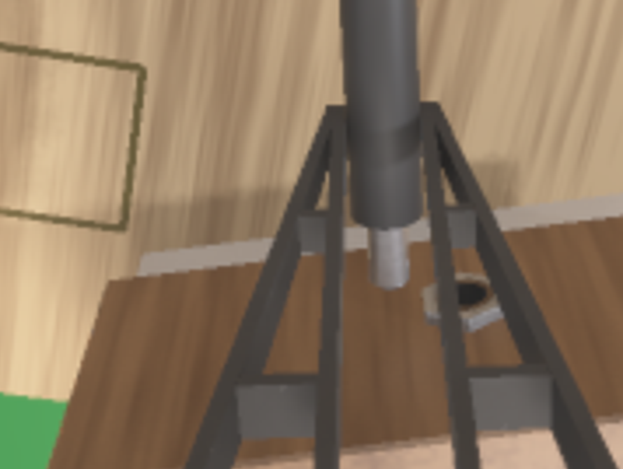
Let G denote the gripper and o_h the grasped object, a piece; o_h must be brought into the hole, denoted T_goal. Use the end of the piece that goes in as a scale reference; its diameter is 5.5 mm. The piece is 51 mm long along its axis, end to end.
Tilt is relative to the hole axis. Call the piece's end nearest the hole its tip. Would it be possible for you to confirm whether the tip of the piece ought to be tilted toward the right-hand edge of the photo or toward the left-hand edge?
It ought to be tilted toward the right-hand edge.

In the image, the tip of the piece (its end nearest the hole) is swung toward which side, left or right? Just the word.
left

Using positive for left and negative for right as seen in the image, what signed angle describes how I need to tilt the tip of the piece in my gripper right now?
-5.1°

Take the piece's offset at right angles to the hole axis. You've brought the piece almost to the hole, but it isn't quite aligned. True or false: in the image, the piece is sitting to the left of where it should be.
True
